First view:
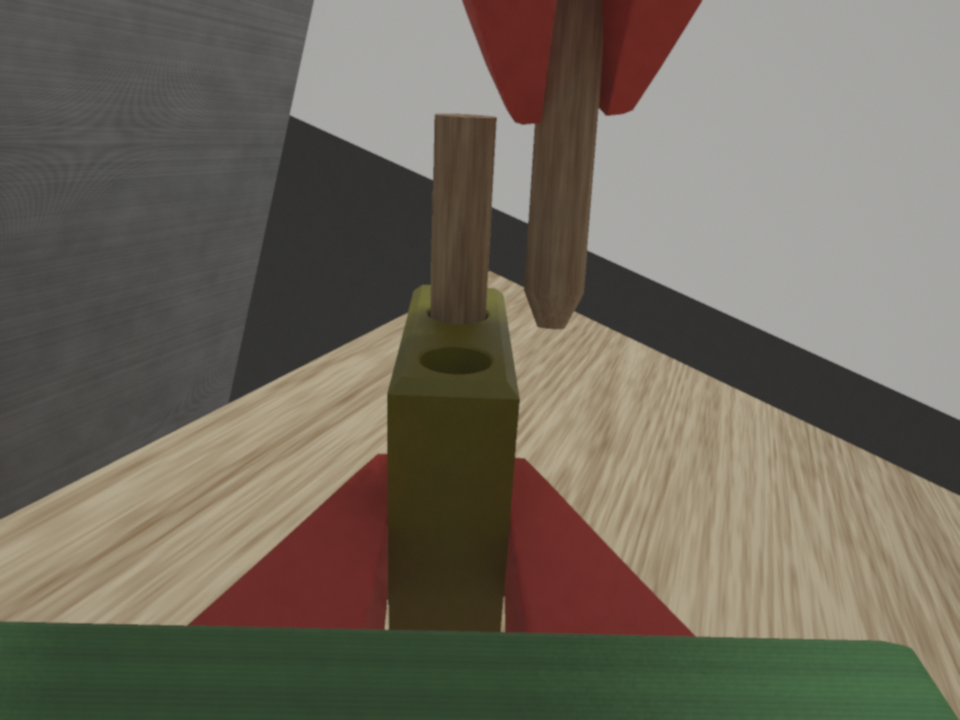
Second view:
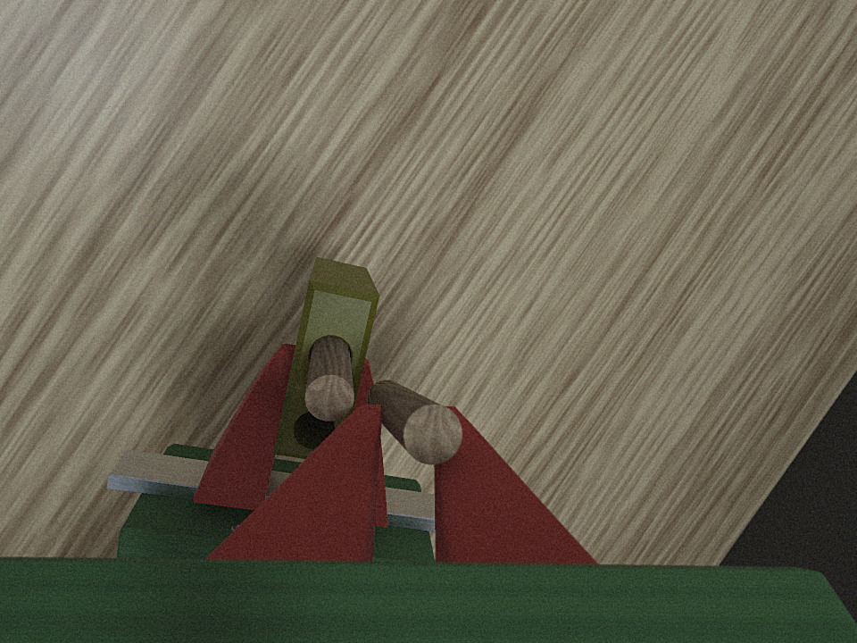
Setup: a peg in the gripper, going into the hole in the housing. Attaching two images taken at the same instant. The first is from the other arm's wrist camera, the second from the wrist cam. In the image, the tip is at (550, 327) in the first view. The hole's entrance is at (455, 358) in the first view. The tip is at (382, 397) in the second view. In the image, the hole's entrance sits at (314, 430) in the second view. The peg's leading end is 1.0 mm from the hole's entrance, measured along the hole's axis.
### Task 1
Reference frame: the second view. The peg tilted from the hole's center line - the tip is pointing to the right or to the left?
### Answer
Left
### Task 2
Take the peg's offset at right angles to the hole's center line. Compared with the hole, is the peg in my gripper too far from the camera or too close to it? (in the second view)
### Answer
It's too close to the camera.
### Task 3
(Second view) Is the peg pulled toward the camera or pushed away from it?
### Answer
pulled
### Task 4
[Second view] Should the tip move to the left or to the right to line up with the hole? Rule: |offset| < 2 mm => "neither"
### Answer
Left
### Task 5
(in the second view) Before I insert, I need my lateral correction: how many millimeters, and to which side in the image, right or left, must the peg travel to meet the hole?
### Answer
21.3 mm, left
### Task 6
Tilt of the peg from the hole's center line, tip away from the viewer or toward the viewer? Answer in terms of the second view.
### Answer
Away
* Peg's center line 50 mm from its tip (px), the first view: (571, 50)
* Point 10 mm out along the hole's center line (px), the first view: (458, 303)
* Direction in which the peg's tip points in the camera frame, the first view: [-0.05, 0.98, 0.17]
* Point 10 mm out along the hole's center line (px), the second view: (313, 443)
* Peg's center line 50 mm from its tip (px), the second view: (414, 420)
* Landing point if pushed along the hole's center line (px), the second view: (382, 395)
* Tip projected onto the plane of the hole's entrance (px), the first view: (550, 332)
